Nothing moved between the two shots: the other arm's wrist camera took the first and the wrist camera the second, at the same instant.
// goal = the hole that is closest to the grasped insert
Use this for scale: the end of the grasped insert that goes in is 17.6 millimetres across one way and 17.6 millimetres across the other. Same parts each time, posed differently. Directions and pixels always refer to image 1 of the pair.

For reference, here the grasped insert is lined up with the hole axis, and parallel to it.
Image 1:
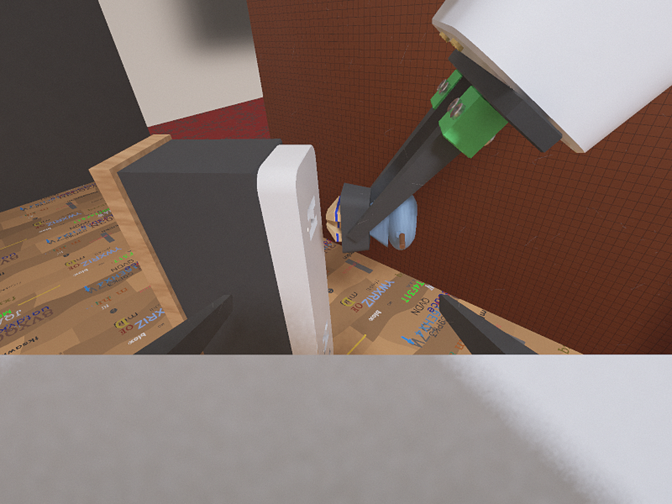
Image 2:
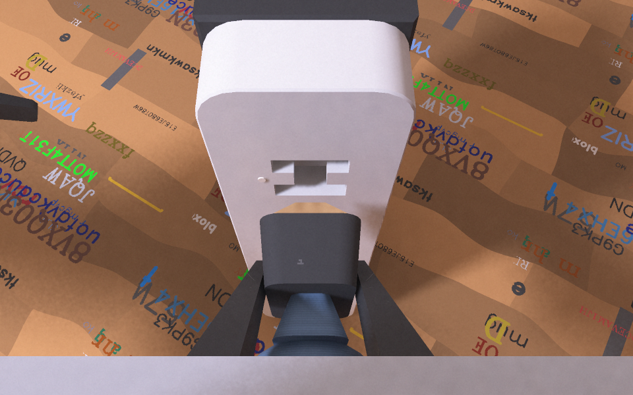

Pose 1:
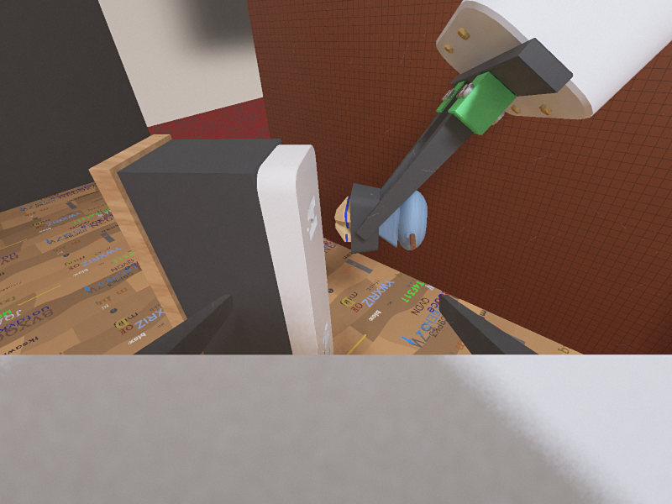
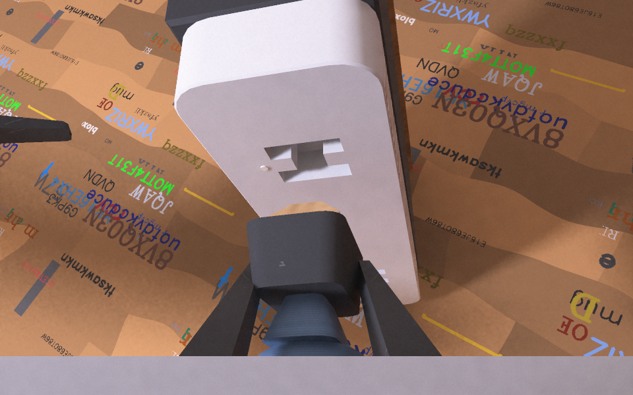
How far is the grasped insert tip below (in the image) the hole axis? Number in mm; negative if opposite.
+0.1

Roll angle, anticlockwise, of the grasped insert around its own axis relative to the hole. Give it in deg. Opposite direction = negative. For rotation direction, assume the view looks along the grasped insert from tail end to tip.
0

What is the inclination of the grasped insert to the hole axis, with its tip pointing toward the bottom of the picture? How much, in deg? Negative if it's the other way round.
0
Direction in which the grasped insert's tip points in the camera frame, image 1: [-0.99, -0.04, 0.14]

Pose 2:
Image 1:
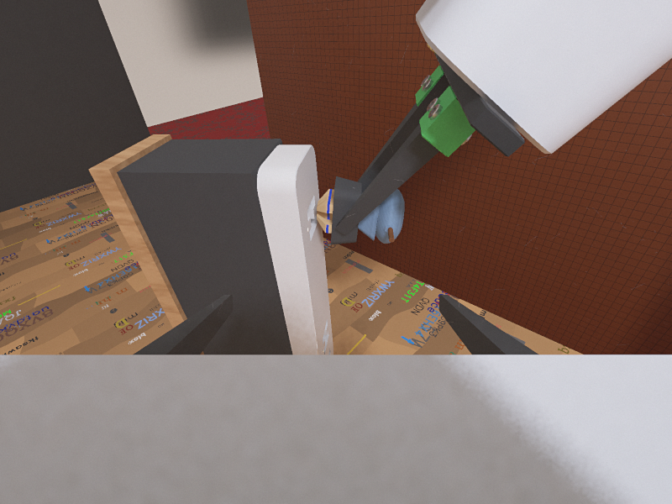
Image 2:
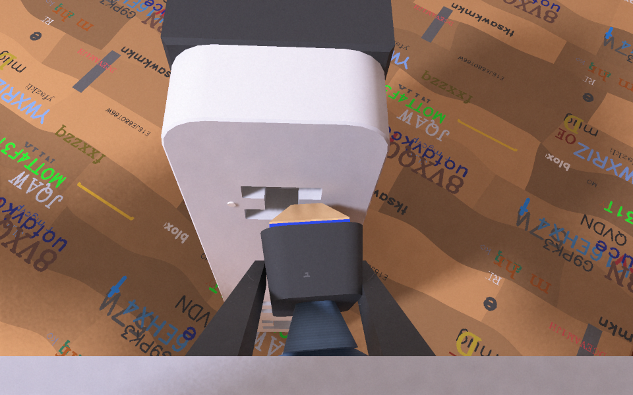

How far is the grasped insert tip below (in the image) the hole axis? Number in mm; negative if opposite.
-4.5

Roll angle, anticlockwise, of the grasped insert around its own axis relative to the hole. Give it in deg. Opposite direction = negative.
0

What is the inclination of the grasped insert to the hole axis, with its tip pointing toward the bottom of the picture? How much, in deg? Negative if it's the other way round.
-3
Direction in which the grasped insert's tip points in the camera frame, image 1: [-1.00, -0.08, 0.01]
